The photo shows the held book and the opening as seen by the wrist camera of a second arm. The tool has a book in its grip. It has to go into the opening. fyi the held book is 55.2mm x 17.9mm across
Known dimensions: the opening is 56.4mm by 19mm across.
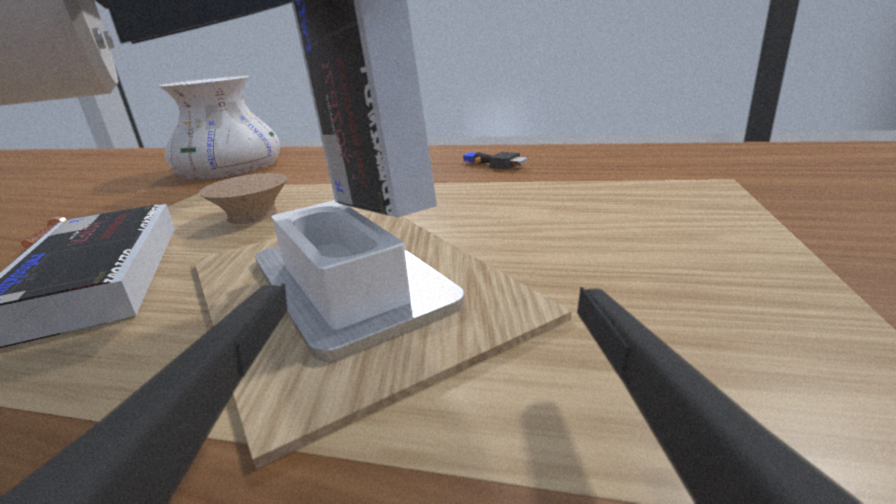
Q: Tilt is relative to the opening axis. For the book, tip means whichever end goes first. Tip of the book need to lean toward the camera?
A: No

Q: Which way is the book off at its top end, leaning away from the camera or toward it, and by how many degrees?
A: Away from the camera, 7°

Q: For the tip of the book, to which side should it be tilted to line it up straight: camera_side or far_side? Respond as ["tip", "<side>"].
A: ["tip", "far_side"]

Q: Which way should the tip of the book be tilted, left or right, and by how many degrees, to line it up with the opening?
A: Left, 2 degrees

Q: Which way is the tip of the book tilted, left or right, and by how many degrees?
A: Right, 2 degrees

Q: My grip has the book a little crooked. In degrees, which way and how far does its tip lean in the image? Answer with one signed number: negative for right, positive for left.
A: -2°

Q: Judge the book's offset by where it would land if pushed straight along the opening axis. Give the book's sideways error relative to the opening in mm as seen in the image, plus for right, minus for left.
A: +20.1 mm

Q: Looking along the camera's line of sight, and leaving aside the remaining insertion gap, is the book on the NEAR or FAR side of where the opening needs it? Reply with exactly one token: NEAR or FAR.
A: FAR

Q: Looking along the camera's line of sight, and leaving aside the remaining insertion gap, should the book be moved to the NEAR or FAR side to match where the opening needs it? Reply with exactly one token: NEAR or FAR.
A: NEAR

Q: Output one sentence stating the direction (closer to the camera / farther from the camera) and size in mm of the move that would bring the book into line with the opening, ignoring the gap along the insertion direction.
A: Move it 2.6 mm closer to the camera.
